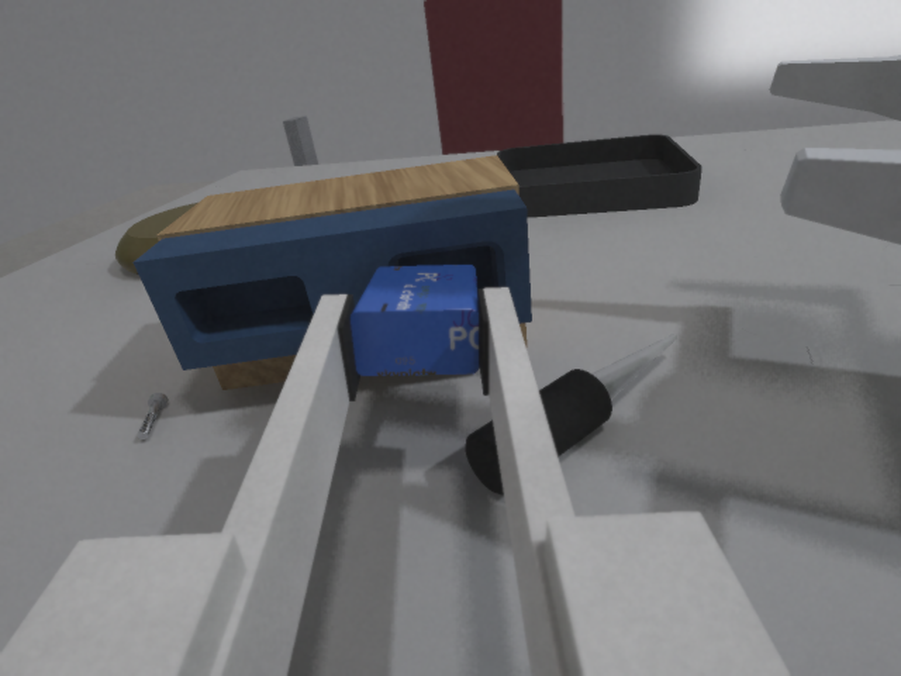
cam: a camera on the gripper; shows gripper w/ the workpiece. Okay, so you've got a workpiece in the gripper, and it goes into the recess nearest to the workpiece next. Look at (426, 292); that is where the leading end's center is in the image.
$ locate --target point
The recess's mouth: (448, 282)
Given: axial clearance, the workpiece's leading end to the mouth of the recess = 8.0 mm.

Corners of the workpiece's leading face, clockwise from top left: (375, 266), (475, 264), (476, 317), (380, 319)
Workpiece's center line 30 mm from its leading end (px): (417, 336)
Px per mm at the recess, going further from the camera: 3.2
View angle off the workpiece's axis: 18.9 deg
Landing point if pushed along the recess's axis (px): (426, 280)
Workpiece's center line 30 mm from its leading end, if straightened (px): (430, 349)
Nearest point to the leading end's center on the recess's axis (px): (450, 294)

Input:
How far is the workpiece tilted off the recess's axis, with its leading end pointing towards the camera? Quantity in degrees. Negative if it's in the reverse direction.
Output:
-7.0

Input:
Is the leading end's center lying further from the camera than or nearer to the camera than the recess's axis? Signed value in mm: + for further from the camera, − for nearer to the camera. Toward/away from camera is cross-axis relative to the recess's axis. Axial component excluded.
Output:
-1.2

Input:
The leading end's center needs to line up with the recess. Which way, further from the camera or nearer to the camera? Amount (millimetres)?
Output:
Further, 1.2 mm

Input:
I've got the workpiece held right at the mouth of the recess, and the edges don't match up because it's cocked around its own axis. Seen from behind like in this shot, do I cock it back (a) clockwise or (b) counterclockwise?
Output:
b

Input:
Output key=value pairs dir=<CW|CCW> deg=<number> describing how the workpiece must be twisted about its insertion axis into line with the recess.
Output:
dir=CCW deg=5.1

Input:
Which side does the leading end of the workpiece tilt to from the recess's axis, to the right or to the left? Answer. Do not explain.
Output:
Right

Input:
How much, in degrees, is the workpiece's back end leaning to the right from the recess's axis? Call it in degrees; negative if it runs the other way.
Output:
-4.7
